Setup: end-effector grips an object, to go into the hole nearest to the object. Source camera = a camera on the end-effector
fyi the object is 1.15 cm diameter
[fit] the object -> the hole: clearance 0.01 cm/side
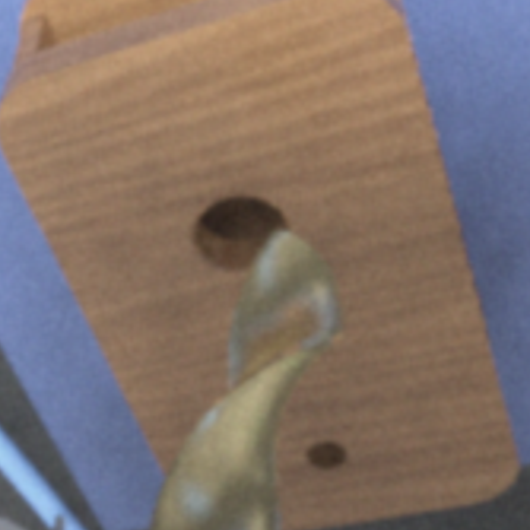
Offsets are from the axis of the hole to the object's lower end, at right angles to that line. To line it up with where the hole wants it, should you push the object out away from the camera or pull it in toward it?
Push out
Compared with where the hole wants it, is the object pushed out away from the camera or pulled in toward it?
Pulled in
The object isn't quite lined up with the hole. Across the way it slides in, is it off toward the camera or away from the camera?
toward
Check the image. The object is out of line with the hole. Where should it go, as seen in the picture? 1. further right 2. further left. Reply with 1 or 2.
2
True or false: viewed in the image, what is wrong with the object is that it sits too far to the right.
True
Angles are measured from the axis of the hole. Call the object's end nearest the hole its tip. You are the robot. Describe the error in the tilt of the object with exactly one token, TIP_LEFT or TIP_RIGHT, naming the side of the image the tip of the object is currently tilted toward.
TIP_RIGHT
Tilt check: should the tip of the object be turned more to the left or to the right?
left
